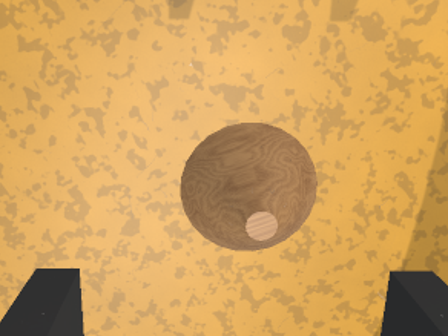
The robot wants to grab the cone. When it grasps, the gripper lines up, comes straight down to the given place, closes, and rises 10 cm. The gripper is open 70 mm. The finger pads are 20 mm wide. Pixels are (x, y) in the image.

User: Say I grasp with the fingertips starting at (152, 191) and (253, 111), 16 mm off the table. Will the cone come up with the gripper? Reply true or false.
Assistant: false
